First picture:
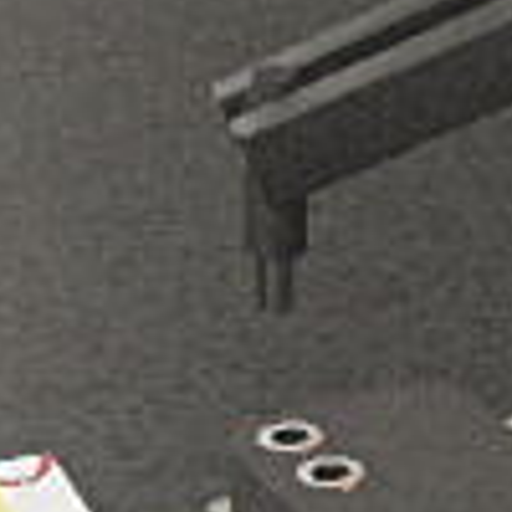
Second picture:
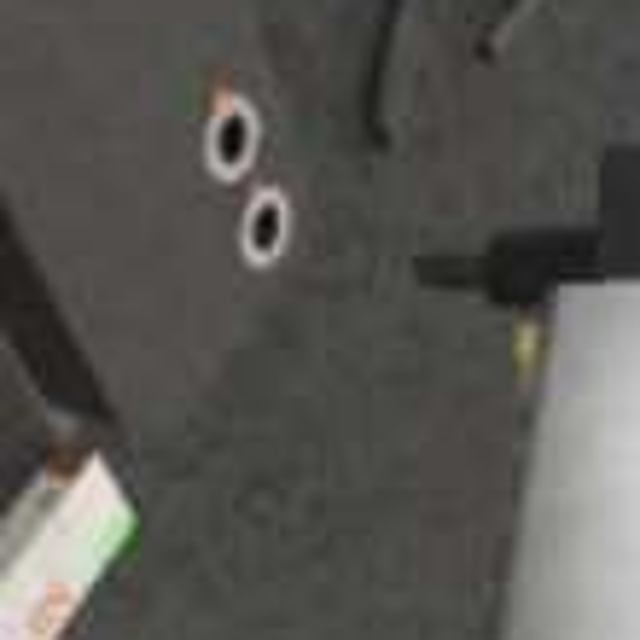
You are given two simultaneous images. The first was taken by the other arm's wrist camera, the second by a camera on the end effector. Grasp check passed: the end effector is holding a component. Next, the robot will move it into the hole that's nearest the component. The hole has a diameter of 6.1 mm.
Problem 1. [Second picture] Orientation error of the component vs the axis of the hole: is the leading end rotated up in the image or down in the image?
Down

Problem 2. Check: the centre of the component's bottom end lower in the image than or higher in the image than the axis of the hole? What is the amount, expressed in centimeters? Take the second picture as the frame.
Lower, 0.04 cm

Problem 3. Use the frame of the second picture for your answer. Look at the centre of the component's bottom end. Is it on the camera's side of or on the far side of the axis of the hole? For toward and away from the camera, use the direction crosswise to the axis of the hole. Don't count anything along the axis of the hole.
Far side
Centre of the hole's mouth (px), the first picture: [290, 436]
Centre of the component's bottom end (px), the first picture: [275, 309]
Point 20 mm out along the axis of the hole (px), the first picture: [286, 317]
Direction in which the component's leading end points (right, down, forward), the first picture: [-0.03, 0.83, 0.55]
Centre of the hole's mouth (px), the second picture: [265, 227]
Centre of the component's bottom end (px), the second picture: [421, 265]
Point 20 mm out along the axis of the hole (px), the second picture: [408, 258]
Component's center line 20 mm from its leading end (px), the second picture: [576, 270]
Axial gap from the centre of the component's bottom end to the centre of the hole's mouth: 2.08 cm
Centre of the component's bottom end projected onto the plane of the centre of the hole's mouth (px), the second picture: [273, 233]
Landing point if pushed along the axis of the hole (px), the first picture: [280, 433]
